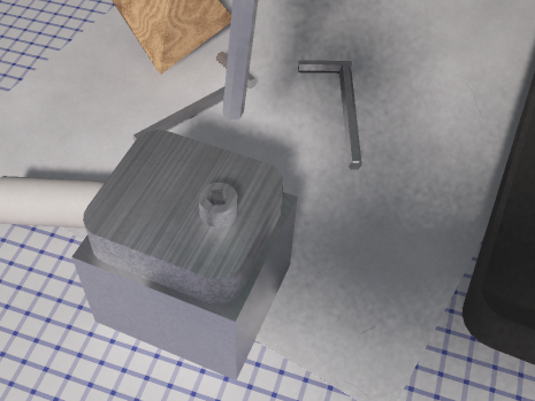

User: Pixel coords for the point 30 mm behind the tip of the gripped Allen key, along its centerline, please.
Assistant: (241, 32)
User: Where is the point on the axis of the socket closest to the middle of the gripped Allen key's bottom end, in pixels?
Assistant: (215, 145)
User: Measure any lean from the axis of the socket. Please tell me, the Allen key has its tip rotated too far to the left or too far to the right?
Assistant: Too far to the left.
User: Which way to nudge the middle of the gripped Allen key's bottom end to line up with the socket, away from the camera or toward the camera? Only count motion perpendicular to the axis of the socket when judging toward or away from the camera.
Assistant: Toward
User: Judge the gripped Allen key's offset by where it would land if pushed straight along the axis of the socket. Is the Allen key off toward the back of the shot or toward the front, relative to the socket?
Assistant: Toward the back
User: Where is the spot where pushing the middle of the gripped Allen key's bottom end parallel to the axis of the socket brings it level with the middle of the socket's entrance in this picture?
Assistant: (233, 166)
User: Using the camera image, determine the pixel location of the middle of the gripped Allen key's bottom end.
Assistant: (233, 113)
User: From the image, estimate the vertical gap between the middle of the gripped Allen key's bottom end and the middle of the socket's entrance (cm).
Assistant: 2.4 cm
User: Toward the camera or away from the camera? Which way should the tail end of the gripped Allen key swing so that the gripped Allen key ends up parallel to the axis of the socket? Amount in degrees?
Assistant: Away, 2 degrees
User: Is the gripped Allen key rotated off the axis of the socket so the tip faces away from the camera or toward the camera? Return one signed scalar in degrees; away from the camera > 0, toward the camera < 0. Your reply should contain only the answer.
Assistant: 2
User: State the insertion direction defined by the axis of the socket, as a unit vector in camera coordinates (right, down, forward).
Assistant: [0.01, 0.61, 0.79]
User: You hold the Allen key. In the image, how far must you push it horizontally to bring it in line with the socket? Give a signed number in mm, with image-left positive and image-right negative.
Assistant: +5 mm
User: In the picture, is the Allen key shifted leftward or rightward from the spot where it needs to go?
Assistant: It's shifted rightward.
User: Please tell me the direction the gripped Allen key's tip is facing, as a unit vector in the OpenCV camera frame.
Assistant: [-0.07, 0.58, 0.81]
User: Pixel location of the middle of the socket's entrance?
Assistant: (218, 197)
